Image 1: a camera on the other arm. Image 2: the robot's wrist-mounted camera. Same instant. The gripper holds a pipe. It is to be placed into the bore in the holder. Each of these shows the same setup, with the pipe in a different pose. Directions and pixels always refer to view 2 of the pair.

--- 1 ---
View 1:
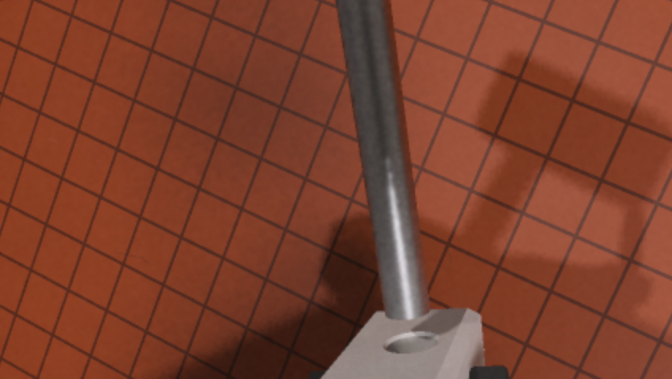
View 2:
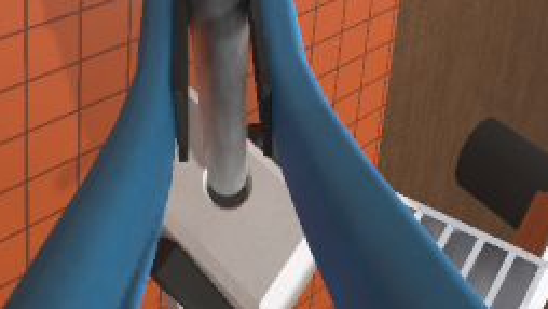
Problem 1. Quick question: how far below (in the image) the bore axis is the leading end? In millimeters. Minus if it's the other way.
0.0
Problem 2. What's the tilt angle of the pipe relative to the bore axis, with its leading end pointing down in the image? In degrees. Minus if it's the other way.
0
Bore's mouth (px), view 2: (227, 181)
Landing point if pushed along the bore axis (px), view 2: (227, 181)
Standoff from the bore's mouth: 5.7 mm

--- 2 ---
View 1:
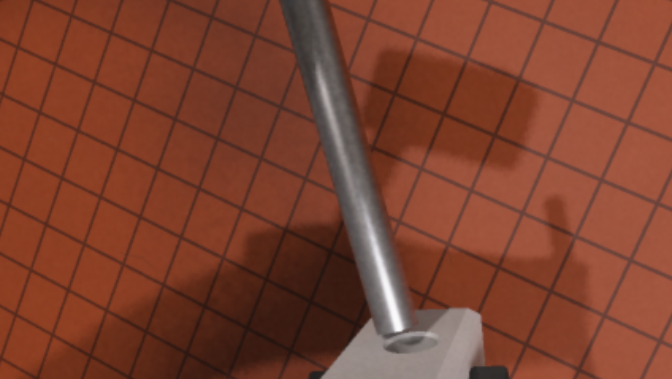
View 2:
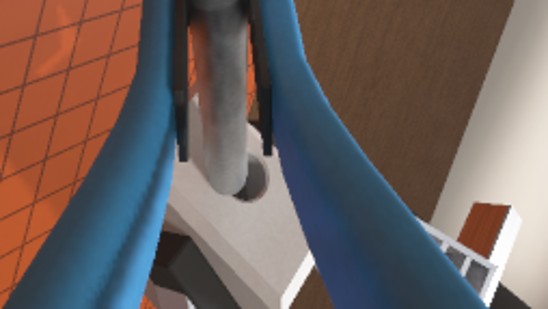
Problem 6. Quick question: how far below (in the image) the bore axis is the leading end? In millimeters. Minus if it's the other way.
0.6
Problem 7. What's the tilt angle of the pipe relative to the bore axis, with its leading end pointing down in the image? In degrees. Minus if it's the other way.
-2
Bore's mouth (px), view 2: (245, 174)
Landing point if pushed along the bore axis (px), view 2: (225, 176)
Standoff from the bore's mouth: 1.5 mm

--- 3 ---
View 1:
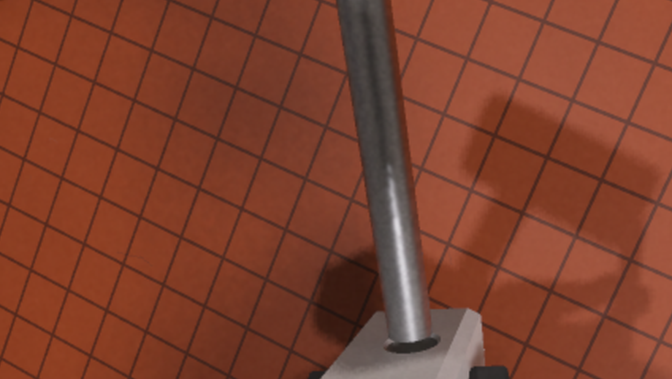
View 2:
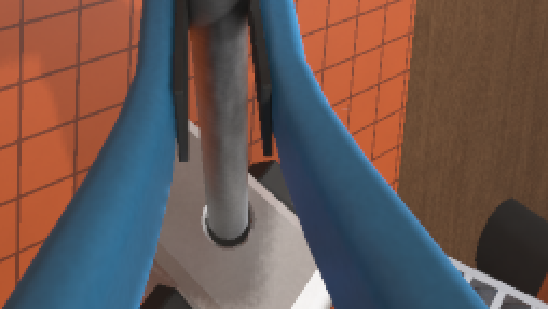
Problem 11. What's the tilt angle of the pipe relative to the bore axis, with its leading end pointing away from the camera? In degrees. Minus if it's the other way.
0
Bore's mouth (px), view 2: (228, 219)
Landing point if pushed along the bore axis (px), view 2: (228, 219)
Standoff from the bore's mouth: 1.6 mm

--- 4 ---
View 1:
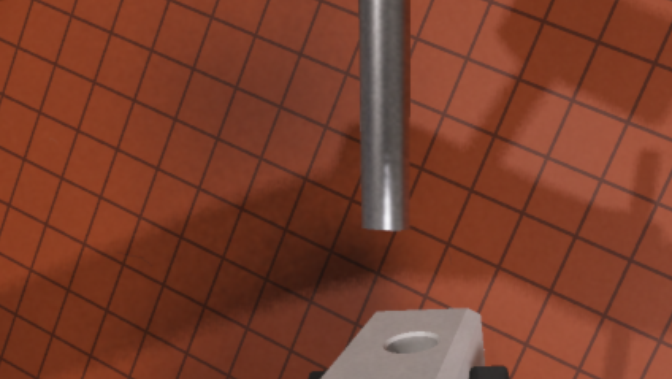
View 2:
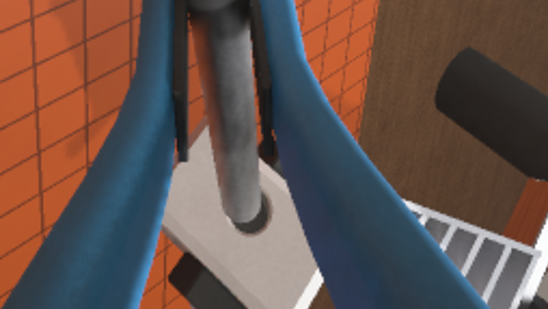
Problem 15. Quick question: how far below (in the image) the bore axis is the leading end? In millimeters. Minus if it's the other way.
1.0
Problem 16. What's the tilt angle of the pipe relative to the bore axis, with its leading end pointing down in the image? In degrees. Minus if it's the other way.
10
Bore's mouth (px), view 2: (249, 208)
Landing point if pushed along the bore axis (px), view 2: (240, 213)
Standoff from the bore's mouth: 20.5 mm

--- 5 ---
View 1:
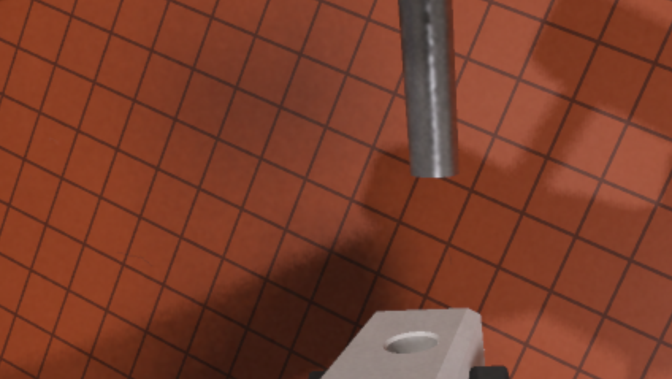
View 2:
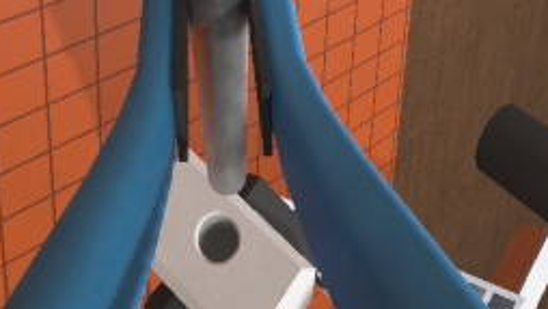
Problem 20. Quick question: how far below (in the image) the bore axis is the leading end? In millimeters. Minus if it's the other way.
-6.3
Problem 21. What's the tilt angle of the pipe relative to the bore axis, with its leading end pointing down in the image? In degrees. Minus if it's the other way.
2
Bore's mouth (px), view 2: (217, 237)
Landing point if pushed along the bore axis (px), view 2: (235, 205)
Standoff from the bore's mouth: 28.8 mm
